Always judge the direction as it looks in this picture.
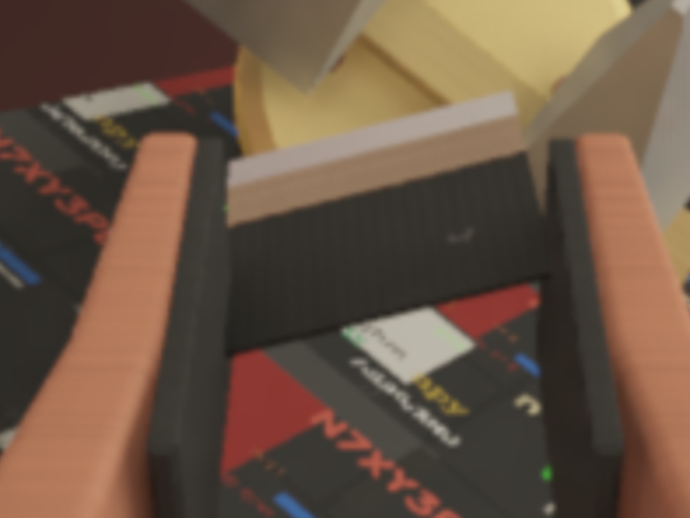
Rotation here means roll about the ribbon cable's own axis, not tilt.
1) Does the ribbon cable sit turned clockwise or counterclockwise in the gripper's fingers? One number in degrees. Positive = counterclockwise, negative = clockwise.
15
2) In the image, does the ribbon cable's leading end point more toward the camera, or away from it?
away
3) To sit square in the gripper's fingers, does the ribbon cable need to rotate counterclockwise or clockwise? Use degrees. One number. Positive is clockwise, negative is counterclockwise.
15
